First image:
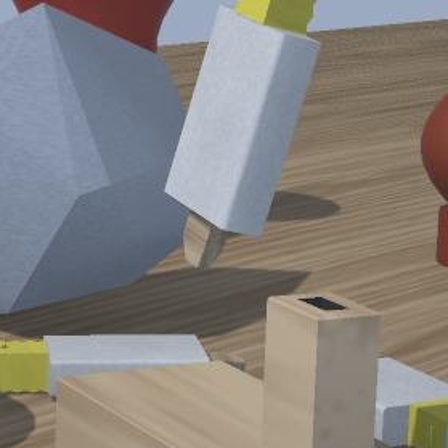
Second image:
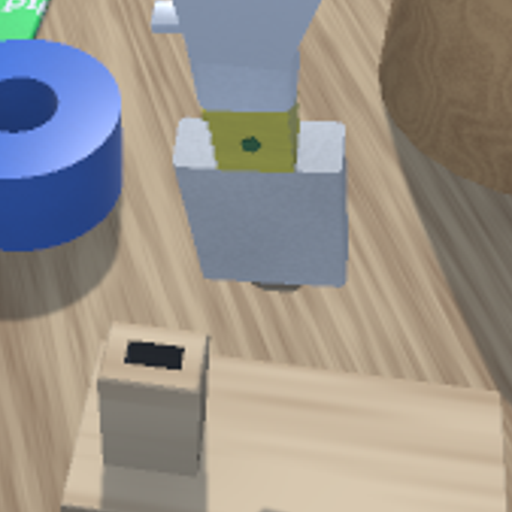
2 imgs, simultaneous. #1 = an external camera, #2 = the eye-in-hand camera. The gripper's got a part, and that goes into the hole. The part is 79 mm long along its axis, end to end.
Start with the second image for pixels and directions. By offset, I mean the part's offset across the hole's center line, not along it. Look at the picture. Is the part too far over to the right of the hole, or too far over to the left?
right
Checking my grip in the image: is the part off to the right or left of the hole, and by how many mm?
Right, 17.3 mm
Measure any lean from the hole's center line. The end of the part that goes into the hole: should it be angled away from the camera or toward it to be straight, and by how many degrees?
Toward the camera, 13°
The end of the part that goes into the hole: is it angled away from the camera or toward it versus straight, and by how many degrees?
Away from the camera, 13°
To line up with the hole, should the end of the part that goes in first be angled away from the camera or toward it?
toward
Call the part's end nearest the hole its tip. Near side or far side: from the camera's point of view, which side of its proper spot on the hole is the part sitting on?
Far side
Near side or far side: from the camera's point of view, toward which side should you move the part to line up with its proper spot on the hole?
Near side
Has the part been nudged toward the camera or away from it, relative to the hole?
Away from it
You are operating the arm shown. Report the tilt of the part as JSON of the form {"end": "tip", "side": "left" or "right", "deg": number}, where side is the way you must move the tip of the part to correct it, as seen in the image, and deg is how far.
{"end": "tip", "side": "left", "deg": 8}
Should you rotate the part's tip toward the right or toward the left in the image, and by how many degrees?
Toward the left, 8°
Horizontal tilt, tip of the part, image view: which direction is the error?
Right
